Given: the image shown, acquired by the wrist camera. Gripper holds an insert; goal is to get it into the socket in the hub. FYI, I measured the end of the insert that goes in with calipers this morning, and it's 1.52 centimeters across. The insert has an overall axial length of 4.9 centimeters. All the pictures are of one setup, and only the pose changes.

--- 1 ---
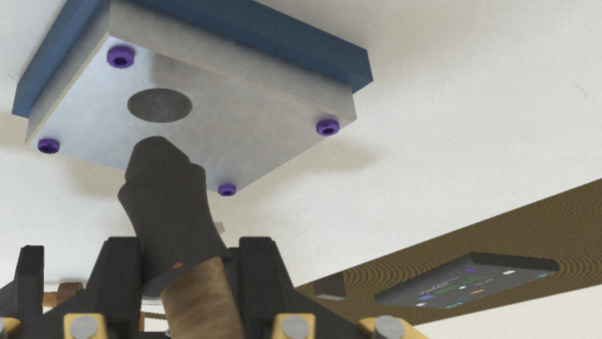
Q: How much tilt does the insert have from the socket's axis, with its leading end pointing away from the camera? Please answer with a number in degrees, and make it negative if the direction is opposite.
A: 1.4
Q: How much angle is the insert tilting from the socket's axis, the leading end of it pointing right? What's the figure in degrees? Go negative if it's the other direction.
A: -16.2
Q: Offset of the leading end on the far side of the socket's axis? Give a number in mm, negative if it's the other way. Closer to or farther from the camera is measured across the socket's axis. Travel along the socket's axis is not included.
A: -3.7

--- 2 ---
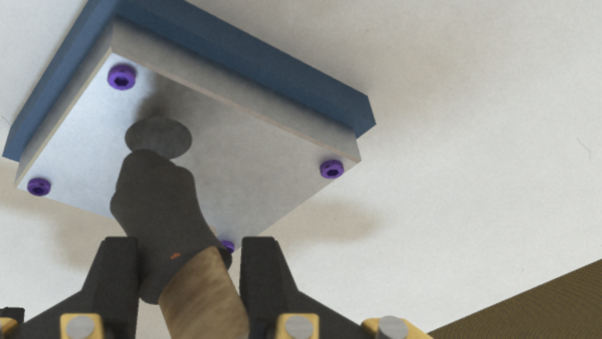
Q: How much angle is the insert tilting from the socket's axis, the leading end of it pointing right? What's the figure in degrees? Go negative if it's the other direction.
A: -21.3
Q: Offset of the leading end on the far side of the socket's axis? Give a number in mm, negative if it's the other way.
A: 2.4

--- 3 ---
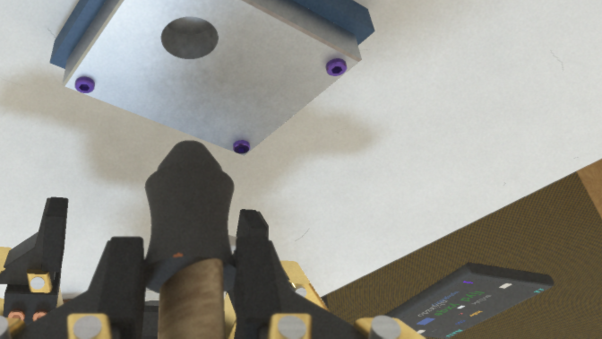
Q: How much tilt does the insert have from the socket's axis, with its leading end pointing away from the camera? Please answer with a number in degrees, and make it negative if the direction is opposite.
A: 0.0
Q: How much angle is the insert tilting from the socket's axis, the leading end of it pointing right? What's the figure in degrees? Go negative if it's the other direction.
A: 0.0
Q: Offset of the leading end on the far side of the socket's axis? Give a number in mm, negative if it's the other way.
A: 0.0

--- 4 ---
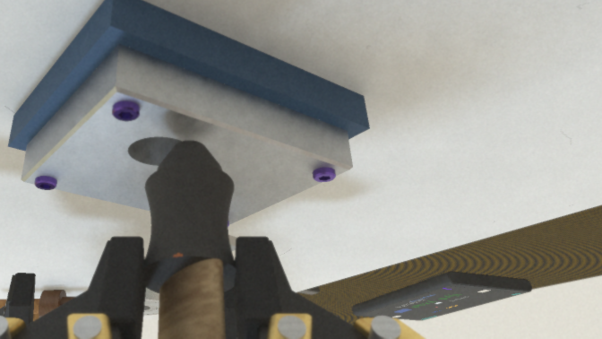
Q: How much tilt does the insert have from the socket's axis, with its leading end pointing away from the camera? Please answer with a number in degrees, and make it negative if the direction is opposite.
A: 9.4
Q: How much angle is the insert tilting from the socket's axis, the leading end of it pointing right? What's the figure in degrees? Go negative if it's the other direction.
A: 0.1
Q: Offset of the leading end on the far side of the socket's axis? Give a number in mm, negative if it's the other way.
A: -6.9

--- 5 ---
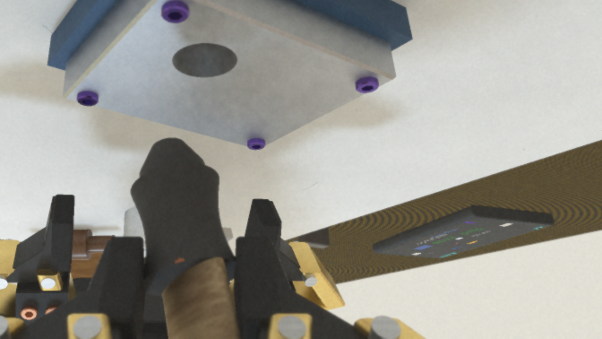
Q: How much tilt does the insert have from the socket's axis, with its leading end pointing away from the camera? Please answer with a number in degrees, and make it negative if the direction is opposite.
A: 9.6
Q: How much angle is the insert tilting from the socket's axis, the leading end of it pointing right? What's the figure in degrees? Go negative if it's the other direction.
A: -9.8
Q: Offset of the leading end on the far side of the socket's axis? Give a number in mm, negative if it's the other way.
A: 2.0

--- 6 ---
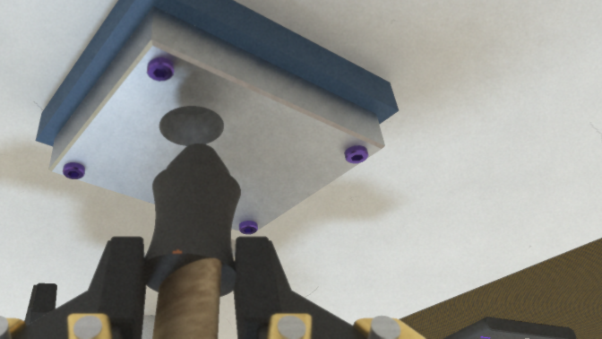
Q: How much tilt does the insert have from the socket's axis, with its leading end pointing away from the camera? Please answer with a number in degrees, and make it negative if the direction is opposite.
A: 2.7
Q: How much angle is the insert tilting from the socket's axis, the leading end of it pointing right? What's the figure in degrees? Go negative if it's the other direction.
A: 4.7
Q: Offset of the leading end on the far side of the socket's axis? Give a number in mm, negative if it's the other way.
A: -0.4

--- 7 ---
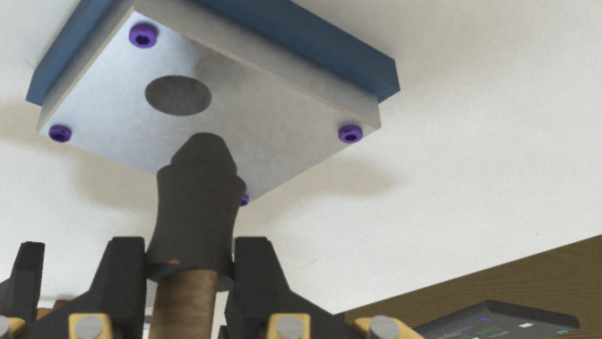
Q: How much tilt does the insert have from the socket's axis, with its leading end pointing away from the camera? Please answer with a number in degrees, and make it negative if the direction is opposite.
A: -5.1
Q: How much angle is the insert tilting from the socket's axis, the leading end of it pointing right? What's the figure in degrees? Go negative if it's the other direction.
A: 4.4
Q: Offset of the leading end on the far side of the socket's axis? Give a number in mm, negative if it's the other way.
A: 1.1

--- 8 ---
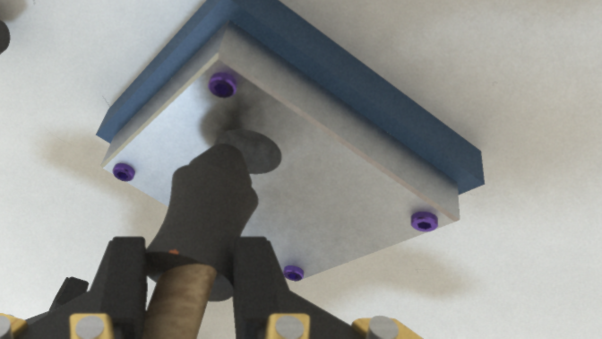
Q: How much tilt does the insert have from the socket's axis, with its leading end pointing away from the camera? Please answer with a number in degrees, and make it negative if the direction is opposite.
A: -3.3
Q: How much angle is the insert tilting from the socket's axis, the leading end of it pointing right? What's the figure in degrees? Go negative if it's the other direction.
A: 2.6
